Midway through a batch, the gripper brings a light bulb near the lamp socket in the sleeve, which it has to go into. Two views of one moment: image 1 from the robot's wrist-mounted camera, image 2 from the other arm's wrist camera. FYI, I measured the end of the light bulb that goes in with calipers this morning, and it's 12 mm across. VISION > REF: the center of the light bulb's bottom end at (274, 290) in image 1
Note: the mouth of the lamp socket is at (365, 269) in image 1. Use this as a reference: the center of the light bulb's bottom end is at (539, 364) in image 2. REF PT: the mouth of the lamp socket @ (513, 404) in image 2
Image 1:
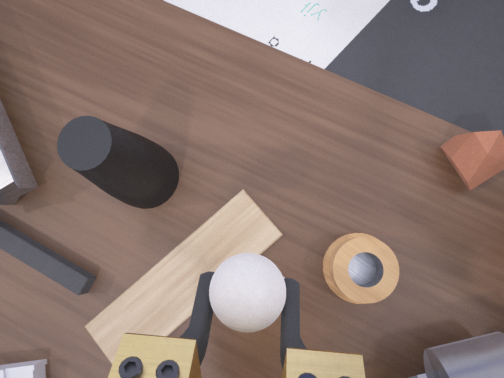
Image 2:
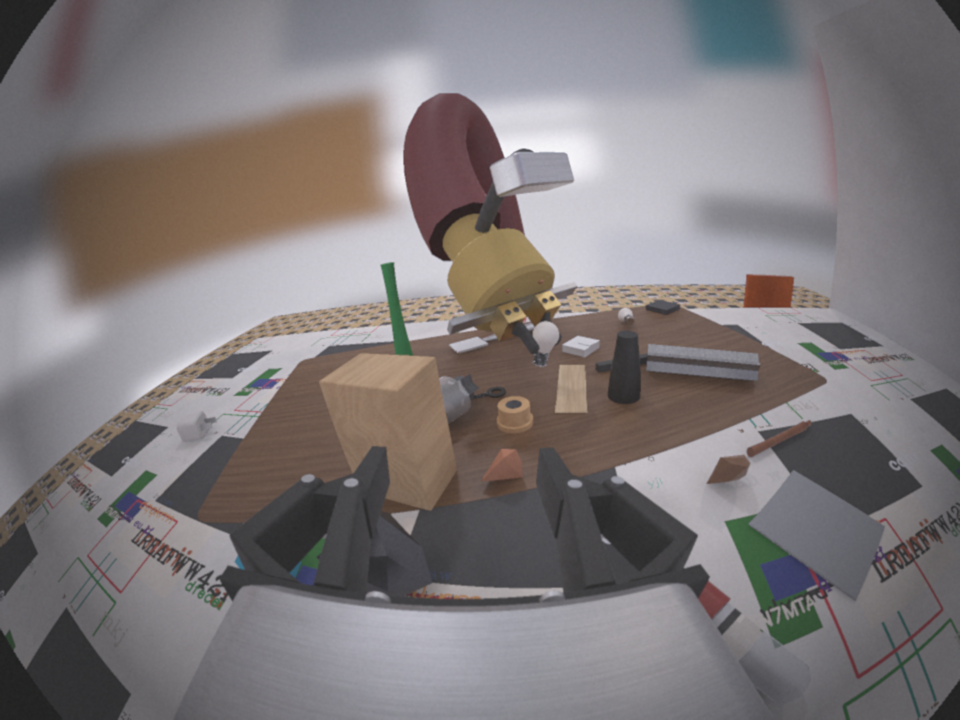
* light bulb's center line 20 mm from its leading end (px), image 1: (254, 291)
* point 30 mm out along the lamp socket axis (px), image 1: (387, 275)
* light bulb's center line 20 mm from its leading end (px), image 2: (544, 341)
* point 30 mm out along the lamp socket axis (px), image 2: (510, 369)
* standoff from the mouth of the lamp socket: 20.0 mm
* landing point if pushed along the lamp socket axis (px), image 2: (540, 386)
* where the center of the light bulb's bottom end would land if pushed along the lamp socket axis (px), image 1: (275, 285)
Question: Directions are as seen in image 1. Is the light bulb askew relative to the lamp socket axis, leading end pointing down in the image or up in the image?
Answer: down
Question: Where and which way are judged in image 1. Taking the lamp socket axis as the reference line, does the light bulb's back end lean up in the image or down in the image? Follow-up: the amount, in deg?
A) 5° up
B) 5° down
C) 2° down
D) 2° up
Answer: A
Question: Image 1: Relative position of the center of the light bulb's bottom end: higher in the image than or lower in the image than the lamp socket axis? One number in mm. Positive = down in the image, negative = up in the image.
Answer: +6.0
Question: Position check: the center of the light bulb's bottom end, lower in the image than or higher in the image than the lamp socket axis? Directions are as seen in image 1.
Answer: lower
